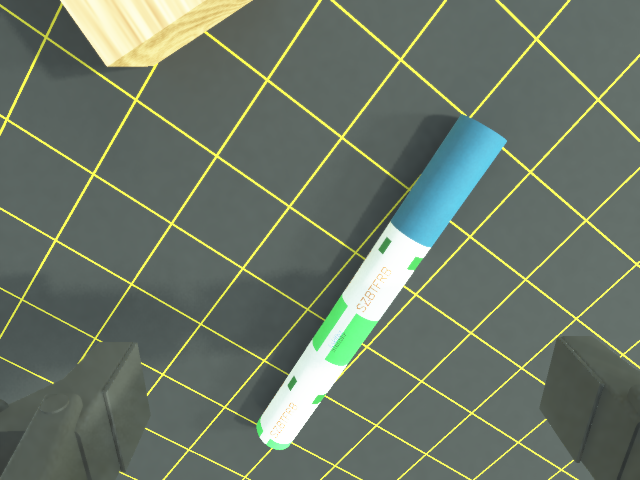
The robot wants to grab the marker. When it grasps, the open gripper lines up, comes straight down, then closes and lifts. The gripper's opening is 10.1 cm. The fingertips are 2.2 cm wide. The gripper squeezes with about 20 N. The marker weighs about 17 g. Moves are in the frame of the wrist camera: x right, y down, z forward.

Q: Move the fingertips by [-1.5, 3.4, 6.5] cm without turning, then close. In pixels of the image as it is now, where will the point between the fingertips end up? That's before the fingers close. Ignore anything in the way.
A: [299, 409]

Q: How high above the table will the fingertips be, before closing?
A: 0.8 cm

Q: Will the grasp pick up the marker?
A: Yes.
